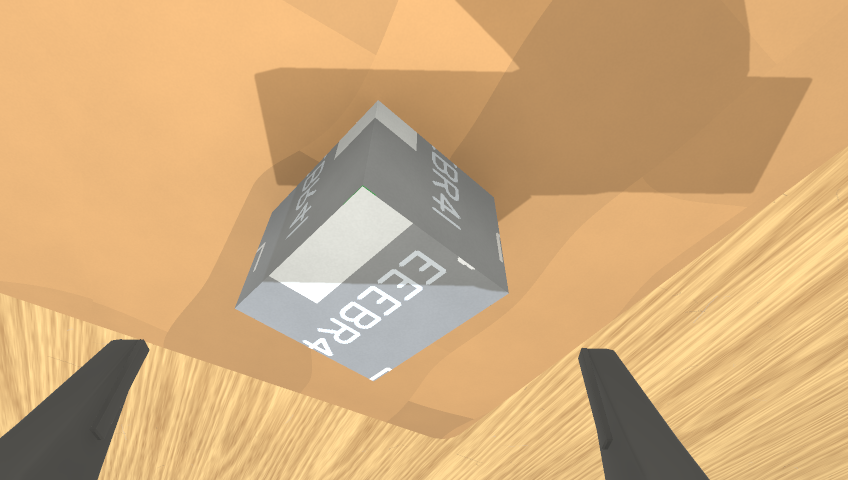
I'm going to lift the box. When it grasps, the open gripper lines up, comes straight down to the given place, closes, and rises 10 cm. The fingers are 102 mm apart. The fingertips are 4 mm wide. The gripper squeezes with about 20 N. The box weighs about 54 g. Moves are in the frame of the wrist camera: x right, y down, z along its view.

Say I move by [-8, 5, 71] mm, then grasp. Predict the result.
It slips out as the fingers close.

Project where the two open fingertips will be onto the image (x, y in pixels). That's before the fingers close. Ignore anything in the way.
[229, 319] and [501, 324]

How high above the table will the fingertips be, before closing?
41 mm

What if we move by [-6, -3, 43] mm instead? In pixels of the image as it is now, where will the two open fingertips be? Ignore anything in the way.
[202, 305] and [520, 312]

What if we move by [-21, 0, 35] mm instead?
[140, 320] and [476, 327]

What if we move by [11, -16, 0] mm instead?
[193, 278] and [625, 286]

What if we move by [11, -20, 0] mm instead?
[192, 258] and [624, 267]

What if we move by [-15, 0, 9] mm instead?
[106, 337] and [509, 344]

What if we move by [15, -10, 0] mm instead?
[212, 300] and [644, 308]

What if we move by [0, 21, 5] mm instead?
[157, 425] and [573, 433]

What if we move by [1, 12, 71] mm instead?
[251, 337] and [524, 342]
